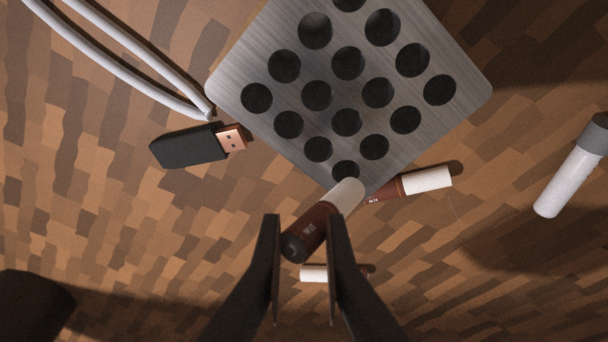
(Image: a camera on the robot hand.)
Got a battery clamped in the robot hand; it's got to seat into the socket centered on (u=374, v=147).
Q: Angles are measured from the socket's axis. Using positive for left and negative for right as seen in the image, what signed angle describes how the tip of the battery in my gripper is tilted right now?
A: -25°

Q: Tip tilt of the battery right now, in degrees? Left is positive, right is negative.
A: -25°

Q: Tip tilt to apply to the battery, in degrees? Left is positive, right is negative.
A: +25°

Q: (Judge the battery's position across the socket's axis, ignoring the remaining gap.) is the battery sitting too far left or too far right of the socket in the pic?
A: too far left

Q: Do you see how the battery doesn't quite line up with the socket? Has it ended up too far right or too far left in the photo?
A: It's ended up too far left.

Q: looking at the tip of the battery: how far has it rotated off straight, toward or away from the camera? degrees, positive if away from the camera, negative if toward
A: +18°

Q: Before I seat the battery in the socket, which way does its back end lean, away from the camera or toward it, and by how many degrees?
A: Toward the camera, by 18 degrees.

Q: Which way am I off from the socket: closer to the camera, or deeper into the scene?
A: Deeper into the scene.
